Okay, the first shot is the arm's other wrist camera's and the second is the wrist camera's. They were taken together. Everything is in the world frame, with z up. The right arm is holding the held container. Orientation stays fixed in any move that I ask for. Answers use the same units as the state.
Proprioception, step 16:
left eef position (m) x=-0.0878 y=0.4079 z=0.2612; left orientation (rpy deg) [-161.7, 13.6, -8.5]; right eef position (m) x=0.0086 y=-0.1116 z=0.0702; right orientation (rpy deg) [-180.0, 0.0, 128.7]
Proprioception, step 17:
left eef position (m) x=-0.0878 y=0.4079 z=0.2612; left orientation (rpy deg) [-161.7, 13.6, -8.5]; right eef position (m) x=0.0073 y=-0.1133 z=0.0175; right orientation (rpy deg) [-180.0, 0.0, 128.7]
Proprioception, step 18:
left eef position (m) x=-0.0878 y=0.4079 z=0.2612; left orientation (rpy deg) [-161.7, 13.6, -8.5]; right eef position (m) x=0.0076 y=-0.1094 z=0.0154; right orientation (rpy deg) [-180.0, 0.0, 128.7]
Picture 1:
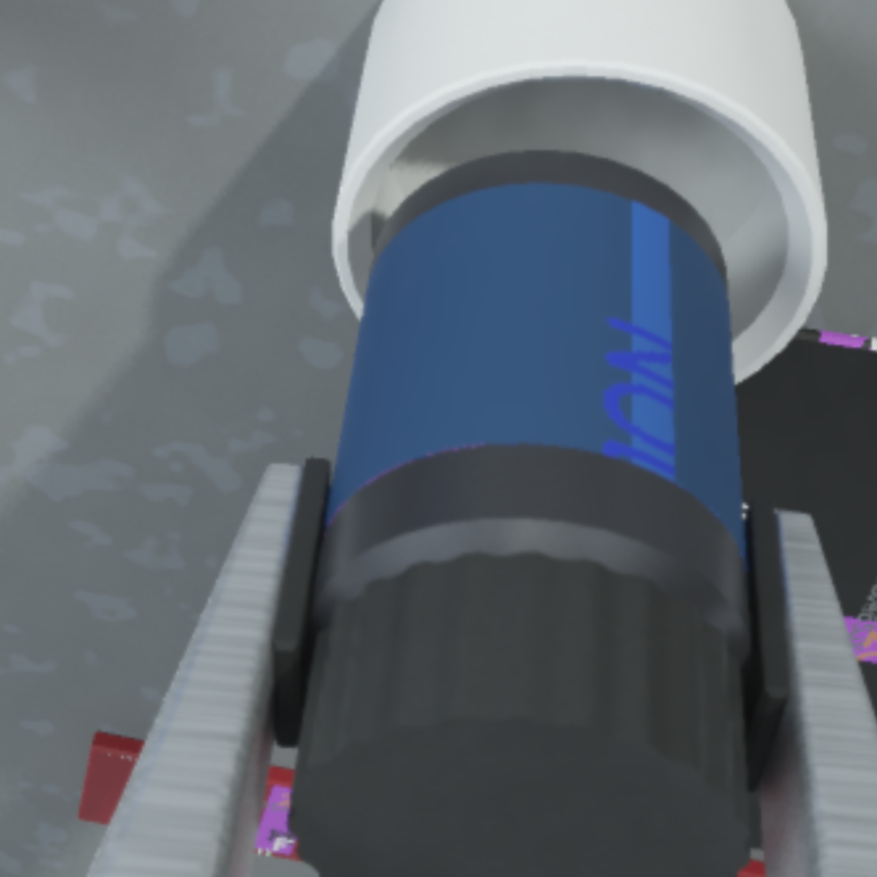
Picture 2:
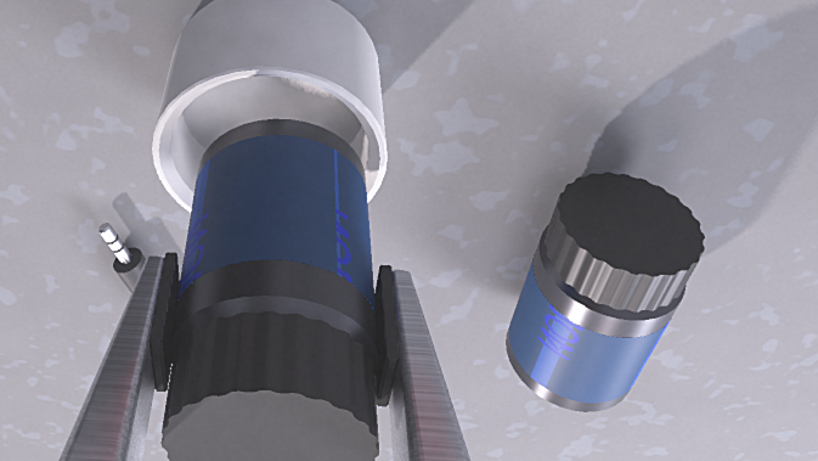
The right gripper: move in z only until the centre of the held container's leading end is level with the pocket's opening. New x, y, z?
x=0.0076 y=-0.1094 z=0.0128
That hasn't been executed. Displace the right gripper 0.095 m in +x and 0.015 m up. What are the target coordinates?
x=0.1026 y=-0.1094 z=0.0304
